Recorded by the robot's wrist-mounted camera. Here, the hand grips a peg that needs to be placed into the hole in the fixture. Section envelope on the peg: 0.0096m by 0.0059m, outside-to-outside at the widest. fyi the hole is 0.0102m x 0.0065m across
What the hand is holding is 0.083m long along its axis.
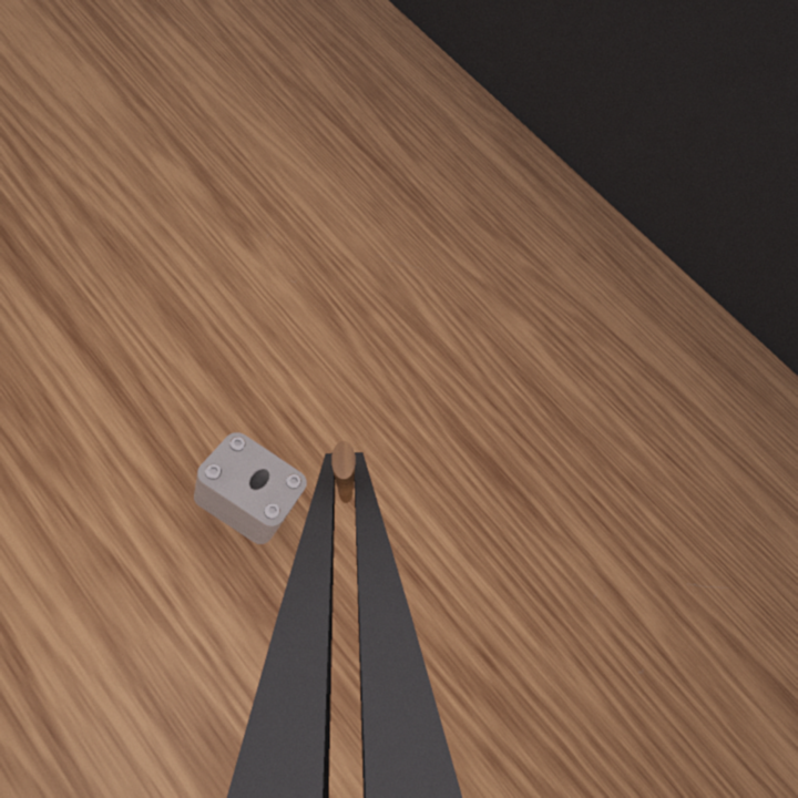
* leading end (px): (345, 491)
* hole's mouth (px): (259, 478)
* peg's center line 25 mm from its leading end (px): (345, 485)
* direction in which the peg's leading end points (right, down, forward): [-0.09, 0.29, 0.95]
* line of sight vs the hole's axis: 23.4 degrees
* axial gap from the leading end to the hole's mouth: 5.5 mm
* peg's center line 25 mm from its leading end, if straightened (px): (365, 467)
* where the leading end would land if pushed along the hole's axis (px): (342, 496)
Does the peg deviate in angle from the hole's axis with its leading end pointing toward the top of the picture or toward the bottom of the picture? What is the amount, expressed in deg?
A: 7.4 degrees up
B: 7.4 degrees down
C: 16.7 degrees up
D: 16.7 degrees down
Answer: C
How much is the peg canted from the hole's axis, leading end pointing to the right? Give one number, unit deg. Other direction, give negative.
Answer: +15.9
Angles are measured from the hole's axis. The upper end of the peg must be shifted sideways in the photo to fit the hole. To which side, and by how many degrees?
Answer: Right, 15.9°
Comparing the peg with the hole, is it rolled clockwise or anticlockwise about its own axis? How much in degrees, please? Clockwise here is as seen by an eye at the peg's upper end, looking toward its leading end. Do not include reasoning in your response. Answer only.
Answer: 33.4 degrees anticlockwise
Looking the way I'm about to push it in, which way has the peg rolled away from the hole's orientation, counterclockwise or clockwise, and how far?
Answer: Counterclockwise, 33.4°.
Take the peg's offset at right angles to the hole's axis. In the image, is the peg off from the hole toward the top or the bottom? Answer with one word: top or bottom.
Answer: bottom
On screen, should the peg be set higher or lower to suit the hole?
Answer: higher
